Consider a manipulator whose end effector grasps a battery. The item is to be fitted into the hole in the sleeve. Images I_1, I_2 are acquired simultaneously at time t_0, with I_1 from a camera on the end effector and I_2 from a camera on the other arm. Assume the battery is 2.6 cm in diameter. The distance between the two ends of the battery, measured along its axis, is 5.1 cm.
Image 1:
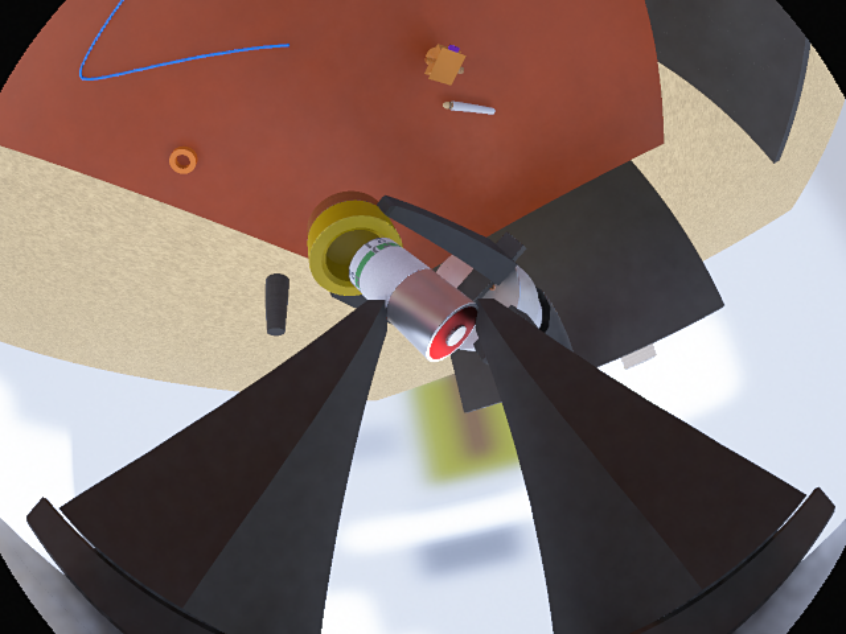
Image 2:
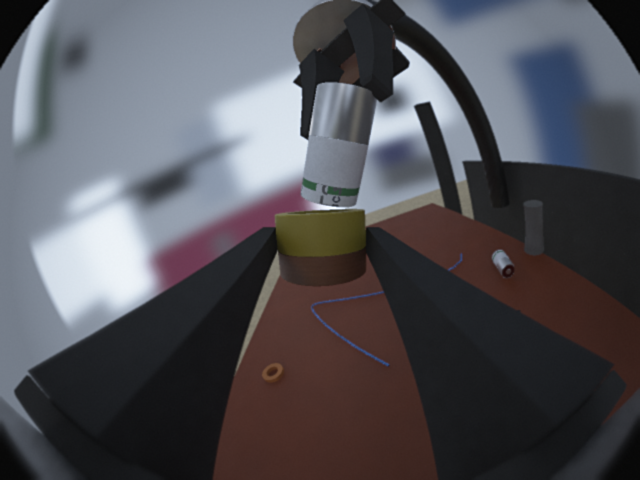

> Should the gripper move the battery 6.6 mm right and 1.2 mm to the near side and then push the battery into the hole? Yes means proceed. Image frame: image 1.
No. That move goes the wrong way. Swing the battery's rear end 20.0 deg left and 5.5 deg to the near side, pivoting on its tip. Move the battery 6.6 mm left and 1.2 mm to the near side. Then push it straight in.
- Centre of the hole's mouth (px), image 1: [357, 259]
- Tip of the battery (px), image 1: [374, 263]
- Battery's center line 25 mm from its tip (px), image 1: [409, 294]
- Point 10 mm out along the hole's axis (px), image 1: [361, 272]
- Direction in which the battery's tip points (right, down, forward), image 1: [-0.64, -0.60, 0.48]
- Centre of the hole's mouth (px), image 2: [319, 211]
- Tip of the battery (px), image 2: [328, 198]
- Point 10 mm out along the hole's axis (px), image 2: [318, 190]
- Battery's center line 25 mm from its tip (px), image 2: [338, 144]
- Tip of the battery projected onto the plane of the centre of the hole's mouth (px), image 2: [329, 211]
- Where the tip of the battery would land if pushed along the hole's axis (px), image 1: [371, 256]
